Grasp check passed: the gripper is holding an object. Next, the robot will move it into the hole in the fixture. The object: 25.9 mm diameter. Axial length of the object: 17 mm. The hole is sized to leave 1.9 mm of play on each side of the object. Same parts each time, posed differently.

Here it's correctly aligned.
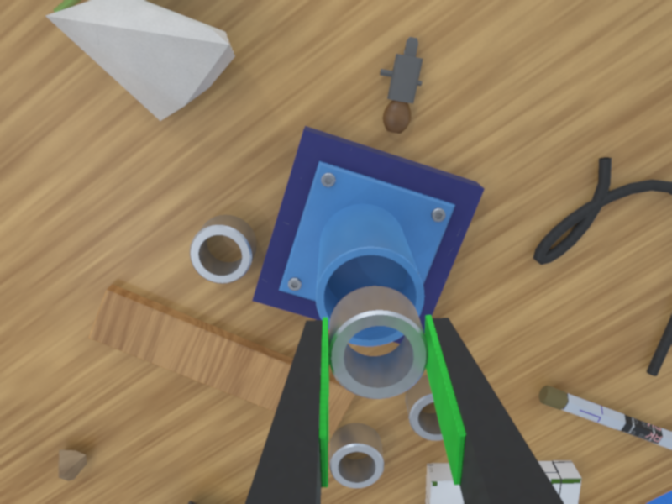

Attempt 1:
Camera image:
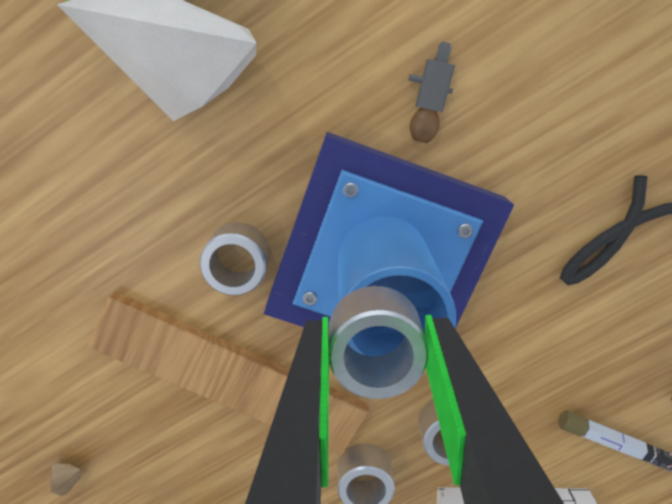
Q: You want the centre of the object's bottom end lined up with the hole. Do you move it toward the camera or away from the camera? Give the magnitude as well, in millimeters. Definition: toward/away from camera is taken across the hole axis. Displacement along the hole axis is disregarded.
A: 2.7 mm away
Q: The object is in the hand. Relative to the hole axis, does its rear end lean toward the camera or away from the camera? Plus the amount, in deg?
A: 0°
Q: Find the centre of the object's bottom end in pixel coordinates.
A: [374, 328]

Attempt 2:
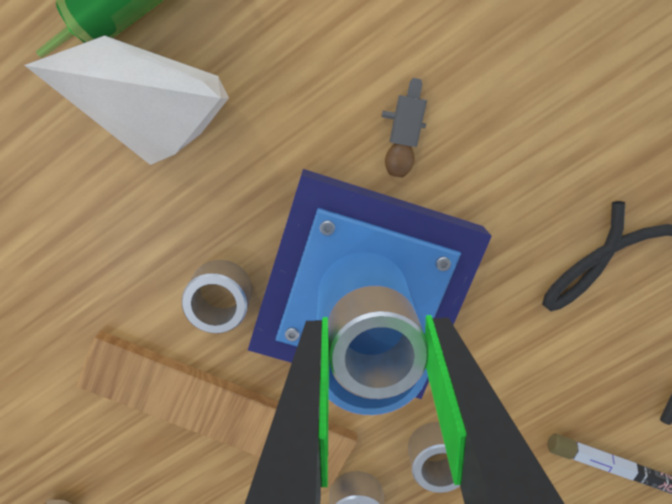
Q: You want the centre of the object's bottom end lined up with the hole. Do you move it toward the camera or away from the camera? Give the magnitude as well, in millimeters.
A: 14.7 mm away
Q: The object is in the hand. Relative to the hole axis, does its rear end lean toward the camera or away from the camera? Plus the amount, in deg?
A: 2° away
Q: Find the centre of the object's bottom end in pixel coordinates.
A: [372, 327]

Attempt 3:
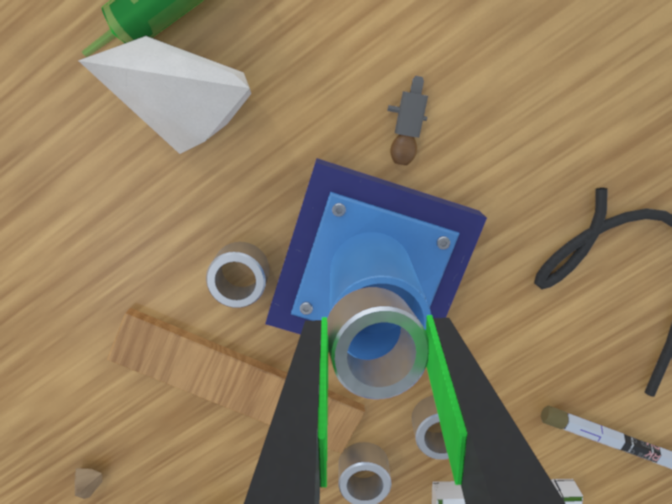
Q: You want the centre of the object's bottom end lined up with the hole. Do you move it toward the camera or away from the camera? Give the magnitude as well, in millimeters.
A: 11.9 mm away
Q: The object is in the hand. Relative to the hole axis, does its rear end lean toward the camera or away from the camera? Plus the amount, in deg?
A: 2° toward
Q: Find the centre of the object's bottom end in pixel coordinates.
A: [369, 330]

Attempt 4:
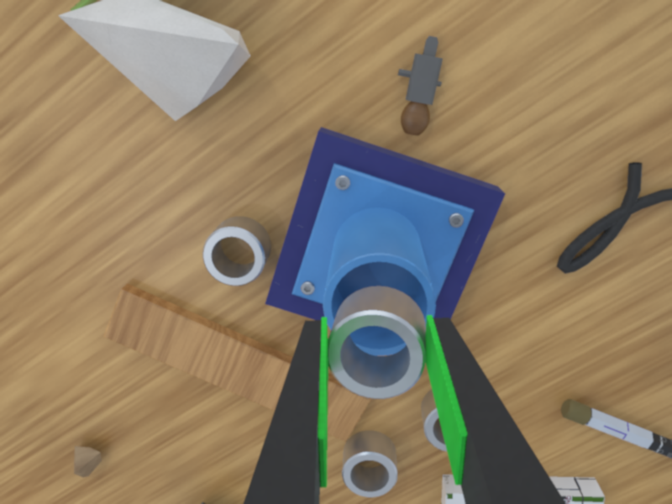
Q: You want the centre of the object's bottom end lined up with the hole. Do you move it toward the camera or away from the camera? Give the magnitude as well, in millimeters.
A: 0.1 mm away
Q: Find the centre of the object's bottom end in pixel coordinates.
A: [379, 328]

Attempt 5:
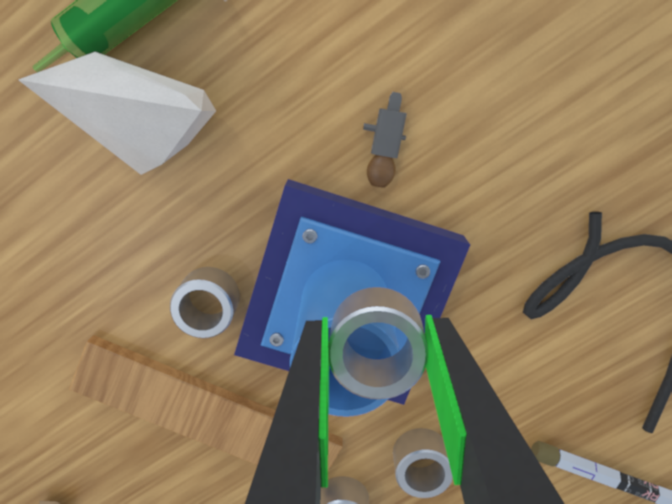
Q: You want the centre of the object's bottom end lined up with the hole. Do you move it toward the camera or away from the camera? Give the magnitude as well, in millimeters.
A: 16.8 mm away
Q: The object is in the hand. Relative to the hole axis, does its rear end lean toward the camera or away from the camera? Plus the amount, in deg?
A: 3° toward
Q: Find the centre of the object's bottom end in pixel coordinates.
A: [376, 330]

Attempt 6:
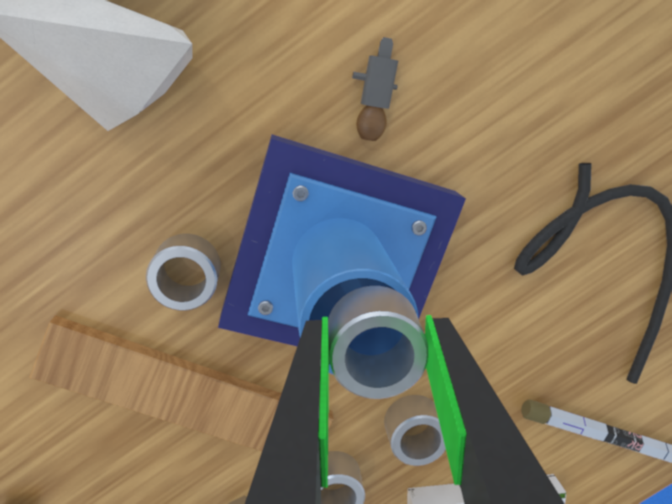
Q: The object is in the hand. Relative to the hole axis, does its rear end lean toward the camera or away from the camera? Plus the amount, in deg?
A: 1° away
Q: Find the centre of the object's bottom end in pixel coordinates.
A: [372, 327]

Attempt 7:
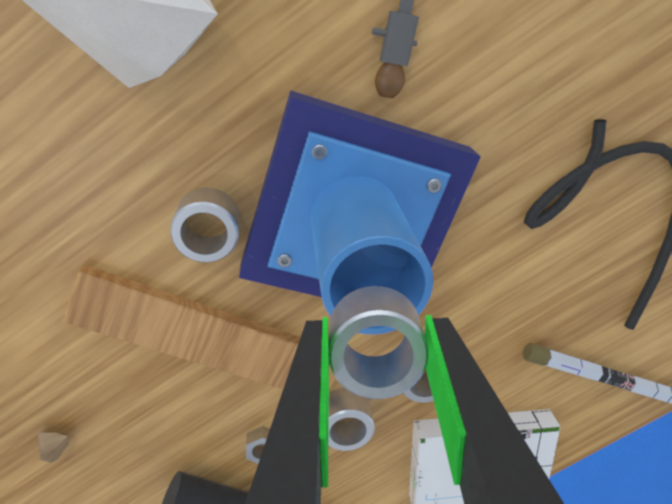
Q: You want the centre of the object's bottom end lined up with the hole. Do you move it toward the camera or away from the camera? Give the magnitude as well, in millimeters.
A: 3.0 mm toward
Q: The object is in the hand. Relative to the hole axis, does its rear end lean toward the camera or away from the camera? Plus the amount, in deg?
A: 9° toward
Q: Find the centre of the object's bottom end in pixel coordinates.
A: [374, 328]
